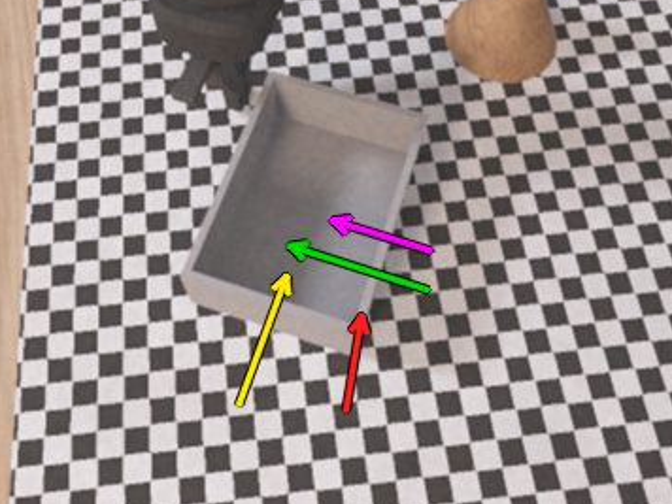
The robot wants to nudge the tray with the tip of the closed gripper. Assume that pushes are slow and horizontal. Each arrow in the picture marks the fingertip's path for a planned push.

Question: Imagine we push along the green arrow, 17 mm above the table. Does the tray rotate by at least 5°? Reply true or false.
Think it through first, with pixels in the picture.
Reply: The push goes from (427, 289) to (289, 246).
In the picture, it goes mostly left.
The center of mass is at (310, 212).
The push's line passes below the center of mass.
Pushing left, below the center of mass, turns it clockwise.
Answer: true
